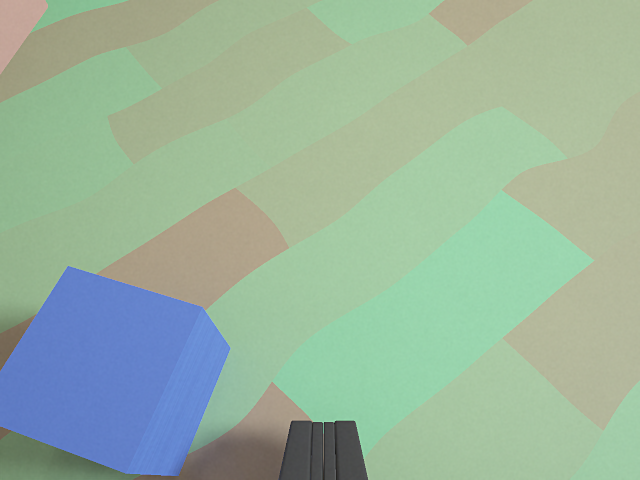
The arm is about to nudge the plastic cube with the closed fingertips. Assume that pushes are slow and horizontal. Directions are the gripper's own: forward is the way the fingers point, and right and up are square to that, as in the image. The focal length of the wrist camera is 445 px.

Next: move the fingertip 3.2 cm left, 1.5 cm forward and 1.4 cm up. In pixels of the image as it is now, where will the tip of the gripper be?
(196, 357)

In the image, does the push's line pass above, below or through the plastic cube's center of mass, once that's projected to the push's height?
Above it

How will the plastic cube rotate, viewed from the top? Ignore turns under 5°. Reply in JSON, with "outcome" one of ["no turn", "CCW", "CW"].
{"outcome": "CCW"}
